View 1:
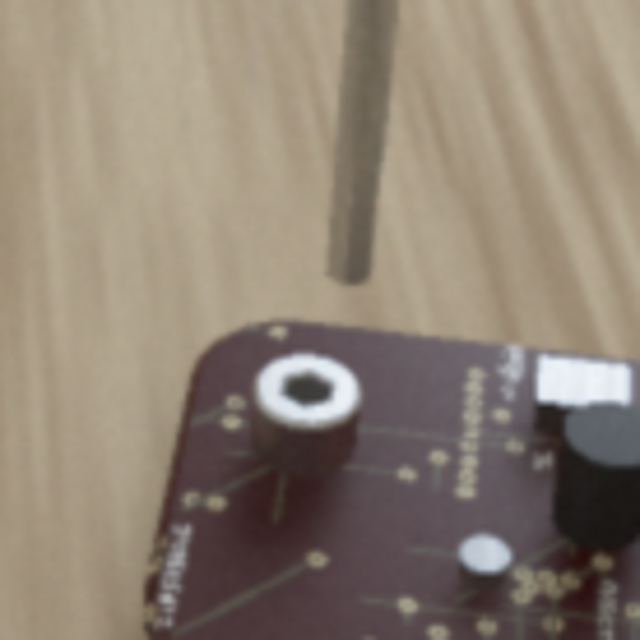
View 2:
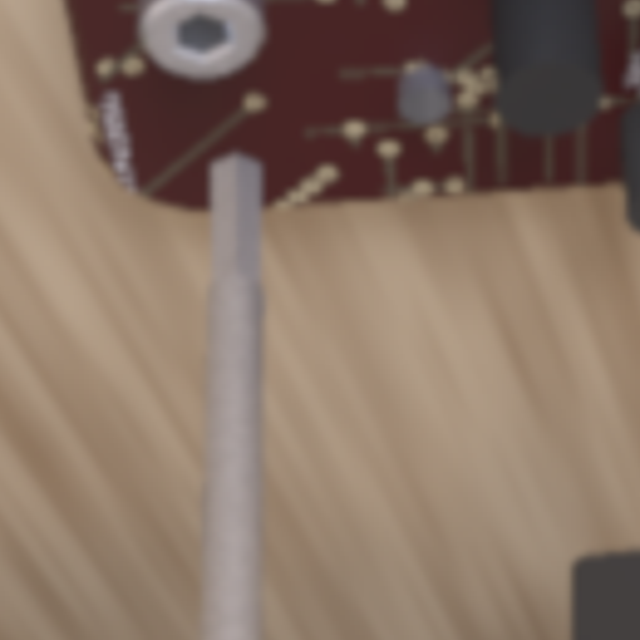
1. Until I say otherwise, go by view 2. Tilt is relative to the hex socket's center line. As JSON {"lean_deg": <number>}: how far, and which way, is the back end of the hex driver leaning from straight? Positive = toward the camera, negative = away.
{"lean_deg": 4}

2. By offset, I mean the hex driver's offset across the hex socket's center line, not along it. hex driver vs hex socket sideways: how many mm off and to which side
2.2 mm, right
